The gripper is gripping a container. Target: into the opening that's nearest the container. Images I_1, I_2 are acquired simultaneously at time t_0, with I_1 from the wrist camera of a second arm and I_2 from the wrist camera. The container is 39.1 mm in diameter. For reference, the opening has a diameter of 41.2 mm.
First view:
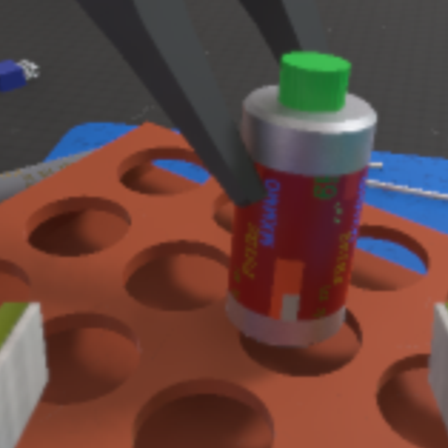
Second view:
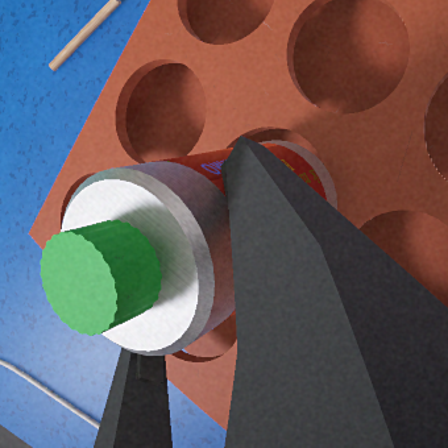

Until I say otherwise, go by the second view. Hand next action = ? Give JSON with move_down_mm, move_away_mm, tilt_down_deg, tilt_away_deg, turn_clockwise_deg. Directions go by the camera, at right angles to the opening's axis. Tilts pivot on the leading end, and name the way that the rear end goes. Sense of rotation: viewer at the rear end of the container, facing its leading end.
{"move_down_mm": -4.1, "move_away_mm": 5.3, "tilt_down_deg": -9, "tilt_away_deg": -4, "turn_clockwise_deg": 0}
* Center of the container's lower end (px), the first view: (283, 316)
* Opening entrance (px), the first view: (300, 331)
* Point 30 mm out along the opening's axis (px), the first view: (305, 260)
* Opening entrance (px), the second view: (267, 189)
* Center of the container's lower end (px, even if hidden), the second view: (279, 201)
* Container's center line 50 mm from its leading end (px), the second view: (191, 240)
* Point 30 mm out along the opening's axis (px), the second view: (226, 190)
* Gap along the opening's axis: 3.1 mm
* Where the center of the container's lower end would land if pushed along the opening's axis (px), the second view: (283, 200)
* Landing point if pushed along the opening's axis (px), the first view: (283, 323)

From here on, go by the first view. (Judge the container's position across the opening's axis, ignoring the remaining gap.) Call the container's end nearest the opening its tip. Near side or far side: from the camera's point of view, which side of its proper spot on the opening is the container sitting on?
Far side

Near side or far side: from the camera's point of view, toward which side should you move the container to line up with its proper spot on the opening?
Near side
